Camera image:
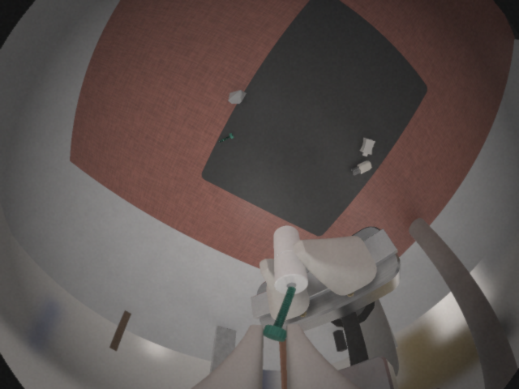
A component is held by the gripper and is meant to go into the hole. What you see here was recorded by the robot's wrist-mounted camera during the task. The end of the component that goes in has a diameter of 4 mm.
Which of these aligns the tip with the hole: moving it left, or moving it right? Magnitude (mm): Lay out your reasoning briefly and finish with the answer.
Tip at (292, 288), hole at (291, 285)
Gap along the axis ≈ 0.8 mm
Pushed straight in, it lands at (291, 287)
Its miss has a component of 0.4 px right
Scale that way ≈ 2.19 px/mm
Offset = 0.4 / 2.19 = 0.2 mm
Final answer: left, 0.2 mm

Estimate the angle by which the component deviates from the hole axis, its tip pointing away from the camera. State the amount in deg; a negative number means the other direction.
-6

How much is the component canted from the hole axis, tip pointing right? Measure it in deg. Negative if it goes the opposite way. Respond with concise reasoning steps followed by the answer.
Tip at (292, 288)
20 mm back along its center line: (277, 327)
If it were straight, that would be at (295, 326)
The difference has a component of 18.4 px left
At about 2.54 px/mm, that's 18.4 / 2.54 = 7.2 mm
Its tail end leans asin(7.2 / 20) = 21° that way, so its tip points right
Final answer: 21
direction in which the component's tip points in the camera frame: [0.37, -0.55, 0.75]
